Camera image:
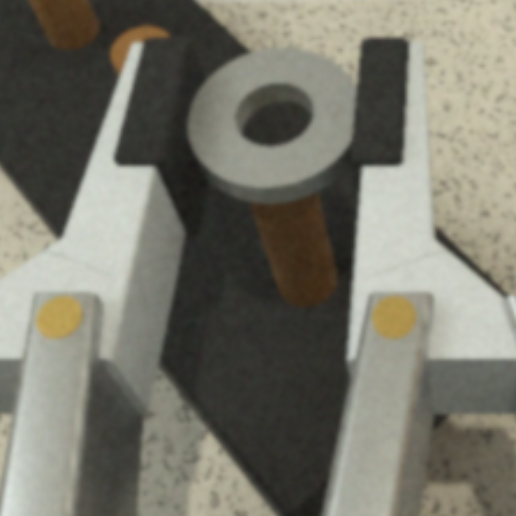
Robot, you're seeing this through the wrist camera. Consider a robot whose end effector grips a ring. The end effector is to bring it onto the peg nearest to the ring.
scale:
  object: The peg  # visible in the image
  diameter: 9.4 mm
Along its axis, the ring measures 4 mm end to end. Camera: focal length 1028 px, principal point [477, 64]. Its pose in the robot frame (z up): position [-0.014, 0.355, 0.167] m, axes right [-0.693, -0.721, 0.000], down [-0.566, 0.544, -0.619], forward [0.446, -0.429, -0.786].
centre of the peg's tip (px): [283, 194]
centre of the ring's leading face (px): [279, 132]
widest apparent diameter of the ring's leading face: 170 px
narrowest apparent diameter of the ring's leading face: 135 px
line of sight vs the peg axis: 33 deg
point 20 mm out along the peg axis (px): [259, 110]
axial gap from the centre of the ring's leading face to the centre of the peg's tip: 14.0 mm
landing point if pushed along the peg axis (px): [294, 189]
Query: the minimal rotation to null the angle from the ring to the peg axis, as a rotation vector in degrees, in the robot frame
[0, 0, 0]
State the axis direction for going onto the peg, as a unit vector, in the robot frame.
[0.00, 0.00, -1.00]
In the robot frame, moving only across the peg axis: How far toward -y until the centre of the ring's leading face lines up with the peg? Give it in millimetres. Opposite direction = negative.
-1.7
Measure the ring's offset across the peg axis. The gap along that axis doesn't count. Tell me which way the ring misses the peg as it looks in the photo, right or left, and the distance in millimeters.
Right, 1.7 millimeters
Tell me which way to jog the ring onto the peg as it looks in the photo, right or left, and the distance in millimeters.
Left, 1.7 millimeters
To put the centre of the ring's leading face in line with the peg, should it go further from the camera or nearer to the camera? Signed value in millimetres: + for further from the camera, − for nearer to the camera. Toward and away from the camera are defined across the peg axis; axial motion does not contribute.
-0.3
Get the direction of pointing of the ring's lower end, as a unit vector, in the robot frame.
[0.00, 0.00, -1.00]
